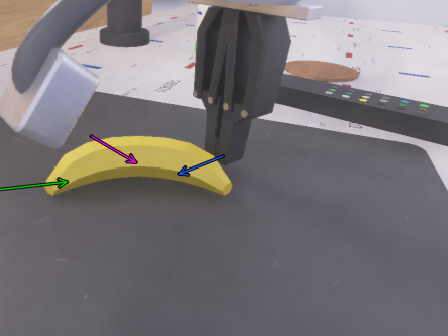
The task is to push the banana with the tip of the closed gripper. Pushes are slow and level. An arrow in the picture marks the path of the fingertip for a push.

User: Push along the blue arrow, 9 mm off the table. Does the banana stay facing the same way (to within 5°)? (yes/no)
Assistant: no
